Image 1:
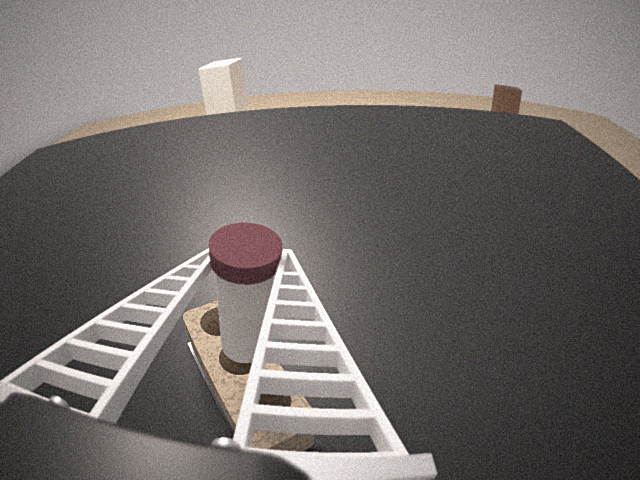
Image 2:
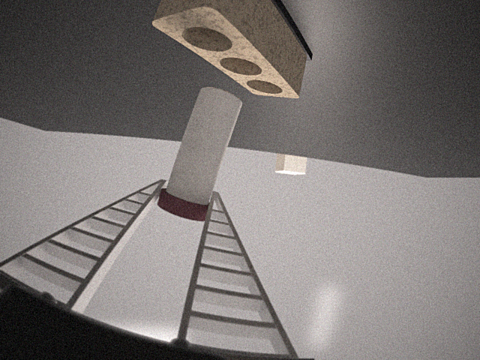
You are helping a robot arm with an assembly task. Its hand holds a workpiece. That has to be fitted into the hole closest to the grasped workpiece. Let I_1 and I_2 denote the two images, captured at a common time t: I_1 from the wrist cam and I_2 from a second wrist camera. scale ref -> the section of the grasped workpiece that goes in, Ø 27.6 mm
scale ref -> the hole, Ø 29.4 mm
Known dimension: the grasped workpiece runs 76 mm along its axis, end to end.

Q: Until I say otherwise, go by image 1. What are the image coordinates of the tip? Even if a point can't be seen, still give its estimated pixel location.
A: (244, 344)
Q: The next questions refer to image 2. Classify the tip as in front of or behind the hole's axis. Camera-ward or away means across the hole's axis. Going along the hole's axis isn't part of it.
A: In front
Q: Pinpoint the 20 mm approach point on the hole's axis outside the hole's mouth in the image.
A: (233, 93)
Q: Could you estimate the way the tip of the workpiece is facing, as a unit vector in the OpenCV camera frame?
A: [0.32, -0.95, -0.02]
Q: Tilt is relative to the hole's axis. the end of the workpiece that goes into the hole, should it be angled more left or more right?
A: left
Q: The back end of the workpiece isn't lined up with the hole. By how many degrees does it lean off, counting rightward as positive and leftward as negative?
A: -6°
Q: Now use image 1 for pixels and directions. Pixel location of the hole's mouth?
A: (240, 357)
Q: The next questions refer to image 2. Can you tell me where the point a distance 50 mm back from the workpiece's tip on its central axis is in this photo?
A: (195, 171)
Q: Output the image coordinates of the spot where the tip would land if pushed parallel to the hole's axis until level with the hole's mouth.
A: (231, 60)
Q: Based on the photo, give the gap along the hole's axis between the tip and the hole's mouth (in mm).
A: 25.0 mm
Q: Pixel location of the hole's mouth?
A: (240, 66)
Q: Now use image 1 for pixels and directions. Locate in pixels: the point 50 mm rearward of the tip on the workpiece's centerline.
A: (244, 285)
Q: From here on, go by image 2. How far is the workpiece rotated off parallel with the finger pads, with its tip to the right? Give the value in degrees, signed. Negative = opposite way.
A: +6
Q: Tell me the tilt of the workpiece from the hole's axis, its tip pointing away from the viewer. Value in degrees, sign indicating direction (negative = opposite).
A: +2
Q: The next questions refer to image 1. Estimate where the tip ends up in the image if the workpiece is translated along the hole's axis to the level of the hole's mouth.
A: (248, 368)
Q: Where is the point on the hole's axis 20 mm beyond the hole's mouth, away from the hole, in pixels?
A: (237, 338)
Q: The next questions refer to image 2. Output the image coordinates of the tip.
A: (221, 95)
